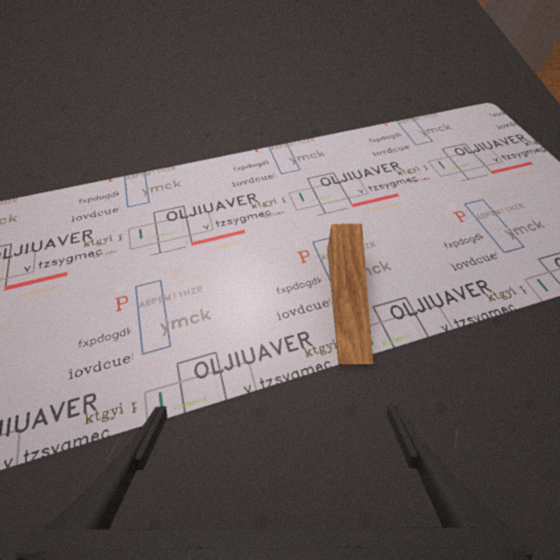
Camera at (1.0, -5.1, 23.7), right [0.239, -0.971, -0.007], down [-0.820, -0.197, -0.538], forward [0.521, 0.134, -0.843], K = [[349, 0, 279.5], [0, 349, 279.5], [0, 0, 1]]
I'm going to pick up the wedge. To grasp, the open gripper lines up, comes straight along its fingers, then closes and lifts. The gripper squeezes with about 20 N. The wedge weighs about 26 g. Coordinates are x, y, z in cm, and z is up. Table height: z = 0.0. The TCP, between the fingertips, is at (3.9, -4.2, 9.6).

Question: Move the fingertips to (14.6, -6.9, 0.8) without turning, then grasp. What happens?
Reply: It's held firmly, and lifts cleanly.

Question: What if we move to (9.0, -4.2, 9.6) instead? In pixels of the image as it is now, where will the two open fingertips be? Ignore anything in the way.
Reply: (212, 298) and (395, 297)

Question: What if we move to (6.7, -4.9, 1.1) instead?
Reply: (233, 399) and (368, 398)

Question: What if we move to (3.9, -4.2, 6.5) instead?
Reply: (186, 425) and (370, 424)

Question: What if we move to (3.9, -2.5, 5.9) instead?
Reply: (156, 419) and (332, 418)
